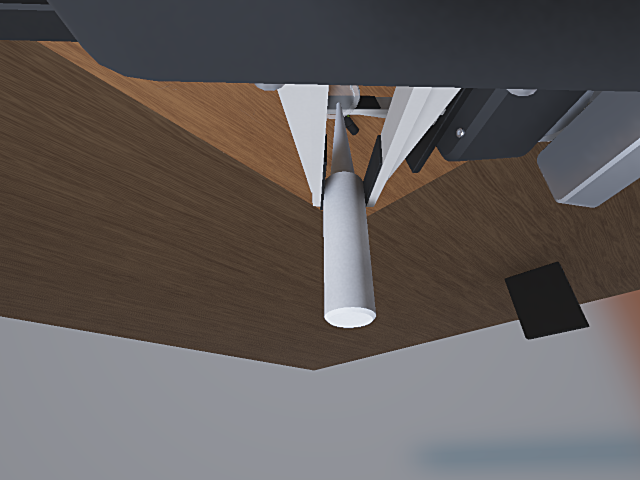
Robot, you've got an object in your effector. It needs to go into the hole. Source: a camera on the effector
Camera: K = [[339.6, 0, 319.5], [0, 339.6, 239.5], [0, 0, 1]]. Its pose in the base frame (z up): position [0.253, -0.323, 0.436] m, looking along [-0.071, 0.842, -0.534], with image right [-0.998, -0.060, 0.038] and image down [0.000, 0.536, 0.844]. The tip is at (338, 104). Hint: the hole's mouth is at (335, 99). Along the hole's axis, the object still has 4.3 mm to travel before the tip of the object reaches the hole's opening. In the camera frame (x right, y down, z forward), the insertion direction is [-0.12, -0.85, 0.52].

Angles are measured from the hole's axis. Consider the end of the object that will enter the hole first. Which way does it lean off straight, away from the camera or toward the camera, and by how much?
Away from the camera, 3.0°
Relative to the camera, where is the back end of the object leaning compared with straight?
Toward the camera
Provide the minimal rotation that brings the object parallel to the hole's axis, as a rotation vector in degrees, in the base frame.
[-1, -7, 0]
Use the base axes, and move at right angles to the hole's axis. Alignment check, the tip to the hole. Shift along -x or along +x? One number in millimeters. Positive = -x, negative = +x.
-0.7
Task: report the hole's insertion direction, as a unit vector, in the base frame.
[0.08, -0.01, -1.00]
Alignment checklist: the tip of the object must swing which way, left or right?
left
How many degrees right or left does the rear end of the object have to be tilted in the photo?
6.2° right.
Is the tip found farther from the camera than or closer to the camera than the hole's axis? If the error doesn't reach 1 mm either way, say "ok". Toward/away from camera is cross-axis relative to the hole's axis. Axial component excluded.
ok
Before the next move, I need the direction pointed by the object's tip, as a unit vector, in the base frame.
[-0.03, 0.01, -1.00]
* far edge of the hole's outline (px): (339, 114)
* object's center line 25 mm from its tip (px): (340, 143)
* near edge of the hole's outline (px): (332, 82)
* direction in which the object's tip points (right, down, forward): [0.00, -0.84, 0.54]
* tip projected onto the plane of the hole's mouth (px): (337, 98)
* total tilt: 6.9°
